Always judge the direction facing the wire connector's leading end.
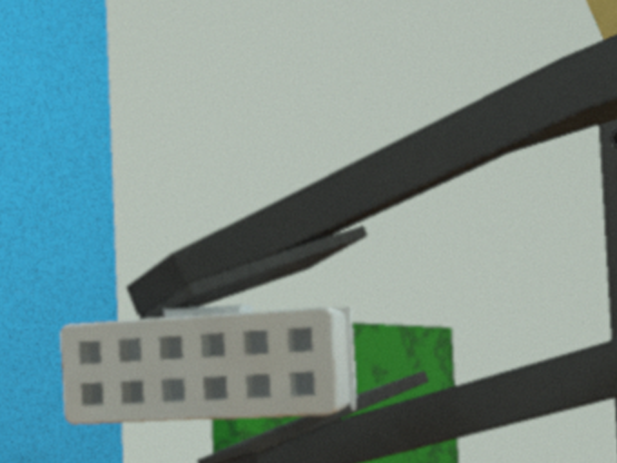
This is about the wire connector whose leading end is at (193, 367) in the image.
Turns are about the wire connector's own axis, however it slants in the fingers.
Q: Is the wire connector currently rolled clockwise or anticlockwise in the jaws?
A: Clockwise

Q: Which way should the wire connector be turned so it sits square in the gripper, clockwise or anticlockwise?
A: Anticlockwise
